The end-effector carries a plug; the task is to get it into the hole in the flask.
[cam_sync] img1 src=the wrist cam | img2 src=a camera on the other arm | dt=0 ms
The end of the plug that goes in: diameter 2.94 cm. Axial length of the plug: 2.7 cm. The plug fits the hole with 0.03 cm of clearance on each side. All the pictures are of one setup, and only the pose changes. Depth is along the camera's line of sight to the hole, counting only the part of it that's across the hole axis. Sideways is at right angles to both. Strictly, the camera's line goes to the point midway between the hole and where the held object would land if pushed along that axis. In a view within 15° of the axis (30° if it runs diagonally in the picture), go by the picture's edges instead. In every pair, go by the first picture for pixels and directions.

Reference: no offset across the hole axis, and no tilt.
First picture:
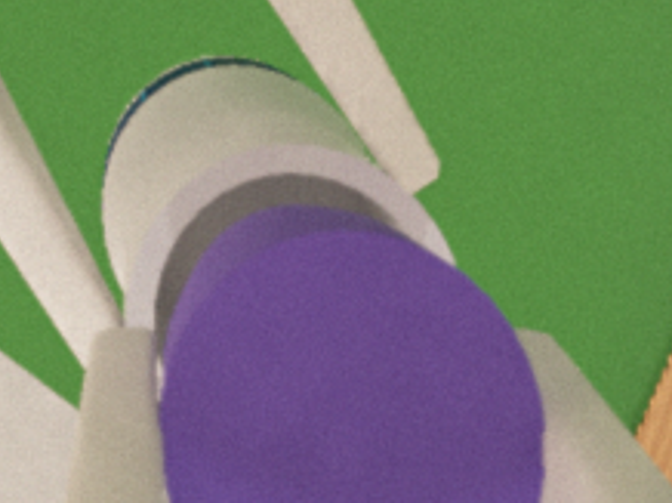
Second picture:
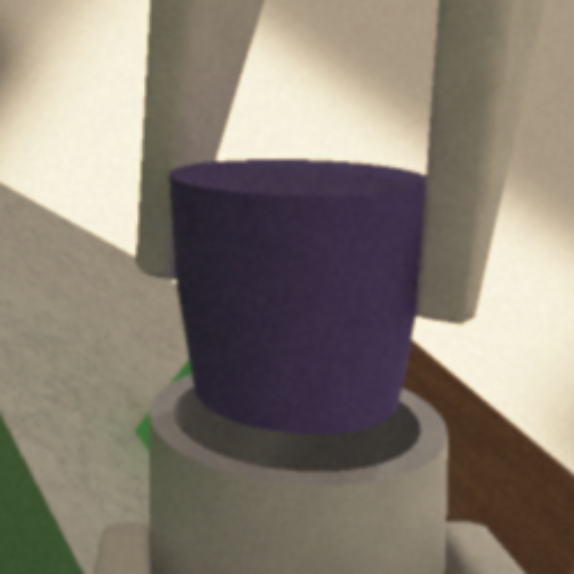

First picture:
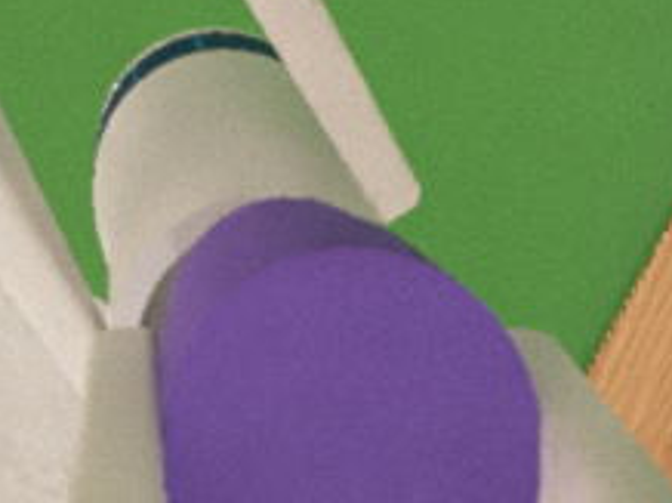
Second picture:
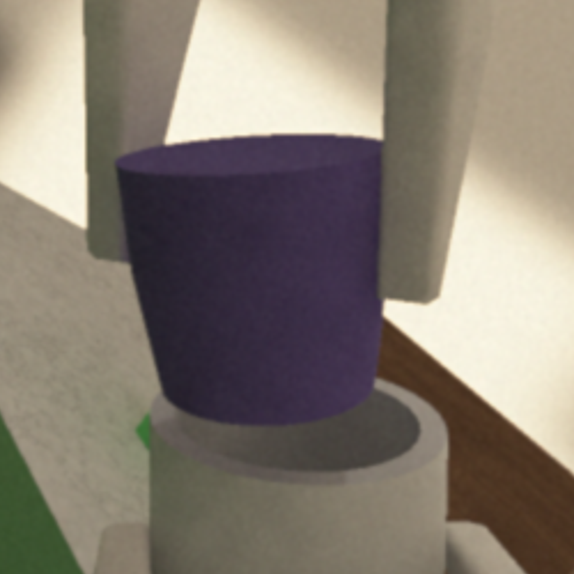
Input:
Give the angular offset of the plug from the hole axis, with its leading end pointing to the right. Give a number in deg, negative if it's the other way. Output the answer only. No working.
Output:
-4.1
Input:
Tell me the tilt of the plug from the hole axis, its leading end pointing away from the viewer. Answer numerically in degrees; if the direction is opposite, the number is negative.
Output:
2.0
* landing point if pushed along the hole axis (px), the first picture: [279, 293]
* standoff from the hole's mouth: 6.6 mm
